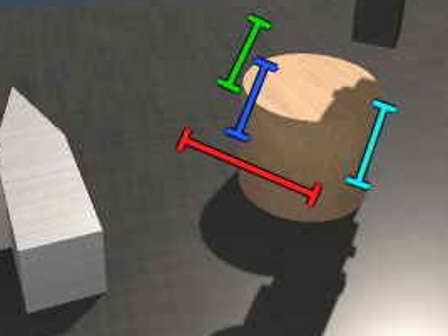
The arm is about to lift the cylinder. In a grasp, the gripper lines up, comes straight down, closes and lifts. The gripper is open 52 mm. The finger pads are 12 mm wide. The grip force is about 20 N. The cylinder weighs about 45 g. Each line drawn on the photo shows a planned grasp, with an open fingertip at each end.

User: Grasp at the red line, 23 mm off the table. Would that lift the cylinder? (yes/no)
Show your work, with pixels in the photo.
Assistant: Open fingertips: [183, 139] and [314, 195]
Way in: clear.
Between the pads: nothing. They close 2 mm to the side of it.
Answer: no
